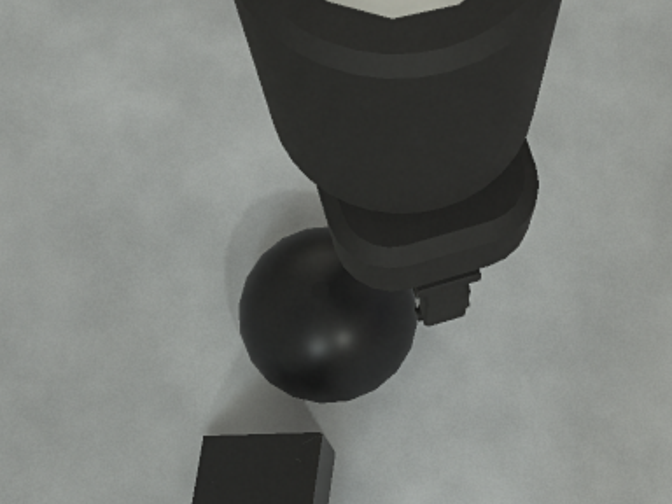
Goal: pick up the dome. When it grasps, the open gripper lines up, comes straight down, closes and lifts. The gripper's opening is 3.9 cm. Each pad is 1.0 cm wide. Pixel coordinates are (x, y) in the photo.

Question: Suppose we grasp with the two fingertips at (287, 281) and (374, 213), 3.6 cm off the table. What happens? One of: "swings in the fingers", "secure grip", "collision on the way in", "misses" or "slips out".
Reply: misses
